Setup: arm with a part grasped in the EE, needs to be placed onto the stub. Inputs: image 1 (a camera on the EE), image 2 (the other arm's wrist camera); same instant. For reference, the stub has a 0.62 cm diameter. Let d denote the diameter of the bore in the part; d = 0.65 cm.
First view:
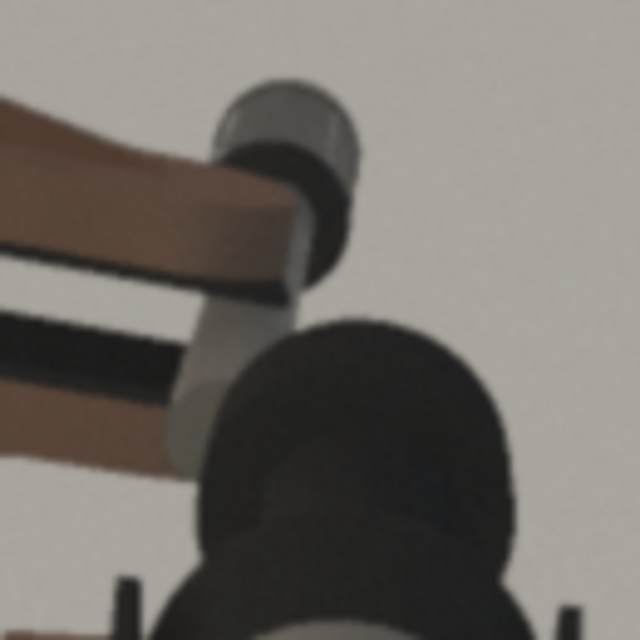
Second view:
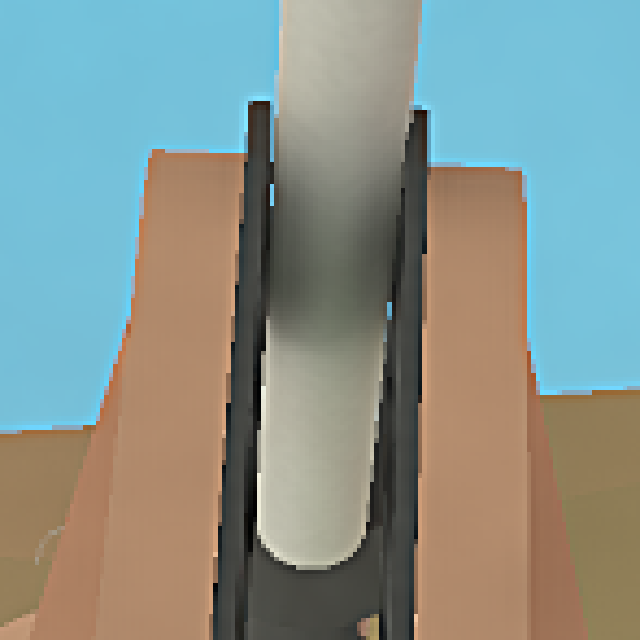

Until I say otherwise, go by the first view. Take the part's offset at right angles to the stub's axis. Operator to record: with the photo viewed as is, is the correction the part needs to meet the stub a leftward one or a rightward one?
Leftward
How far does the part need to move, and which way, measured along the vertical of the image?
1.6 mm toward the top
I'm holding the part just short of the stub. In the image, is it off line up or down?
down
